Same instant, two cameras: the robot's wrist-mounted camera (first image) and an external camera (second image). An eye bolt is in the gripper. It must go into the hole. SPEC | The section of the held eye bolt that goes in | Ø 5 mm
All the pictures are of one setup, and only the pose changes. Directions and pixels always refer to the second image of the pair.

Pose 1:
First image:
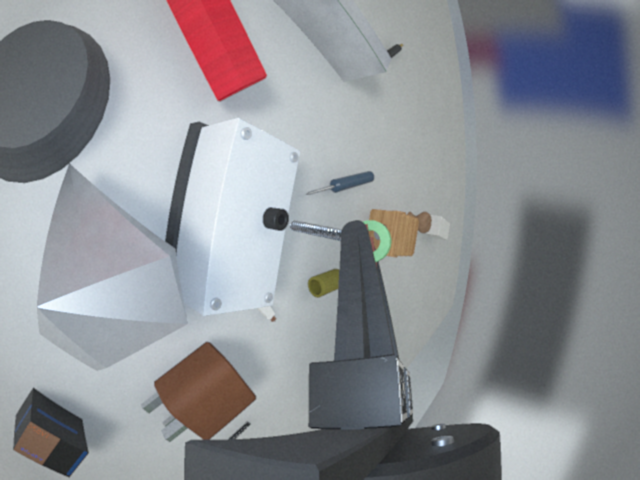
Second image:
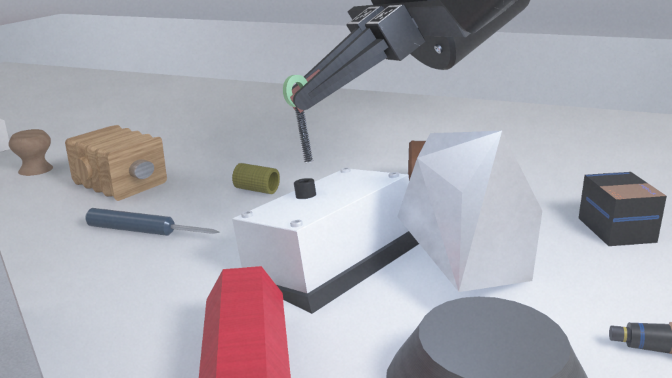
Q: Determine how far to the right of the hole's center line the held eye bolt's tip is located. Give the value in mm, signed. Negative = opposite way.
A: 4
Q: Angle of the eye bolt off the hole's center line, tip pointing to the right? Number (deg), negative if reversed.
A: 1
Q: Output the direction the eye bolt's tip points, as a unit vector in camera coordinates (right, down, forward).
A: [0.16, 0.96, 0.23]

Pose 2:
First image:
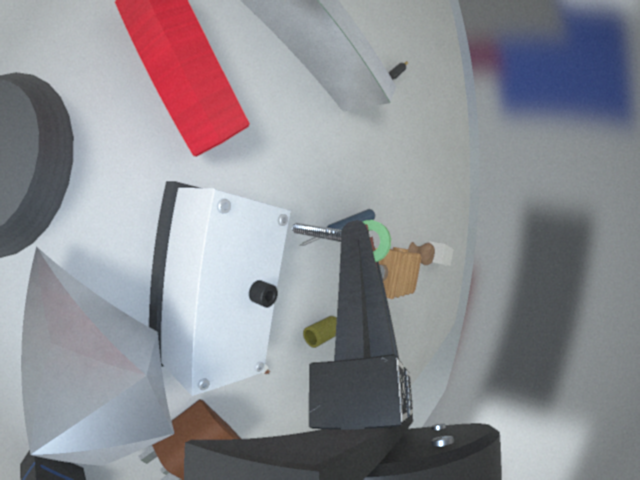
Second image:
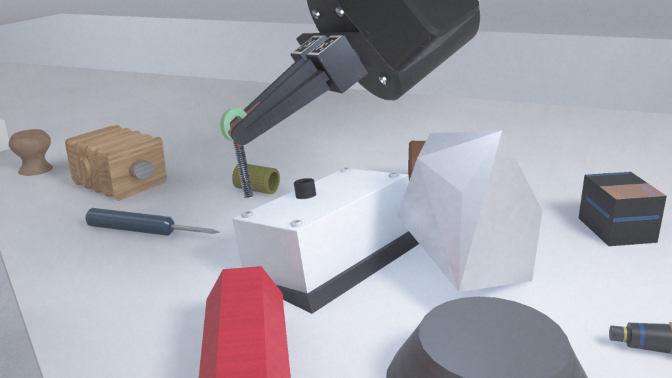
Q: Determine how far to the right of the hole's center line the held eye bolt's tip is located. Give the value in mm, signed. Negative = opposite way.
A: -29
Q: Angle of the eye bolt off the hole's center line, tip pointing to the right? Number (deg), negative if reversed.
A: 0
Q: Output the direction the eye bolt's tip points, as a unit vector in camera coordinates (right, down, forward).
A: [0.15, 0.95, 0.27]

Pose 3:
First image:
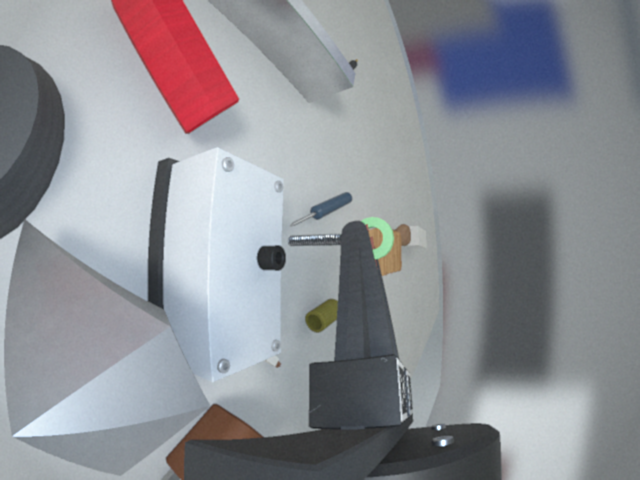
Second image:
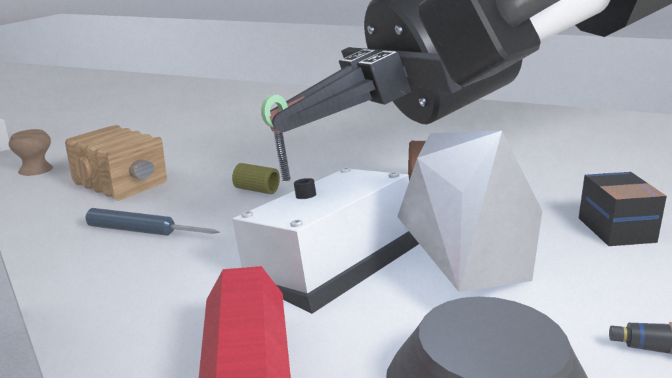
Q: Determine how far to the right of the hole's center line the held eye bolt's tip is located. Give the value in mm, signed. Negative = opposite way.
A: -9
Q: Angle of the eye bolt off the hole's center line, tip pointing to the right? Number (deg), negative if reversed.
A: 0
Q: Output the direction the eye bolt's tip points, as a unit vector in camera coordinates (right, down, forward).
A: [0.14, 0.95, 0.29]
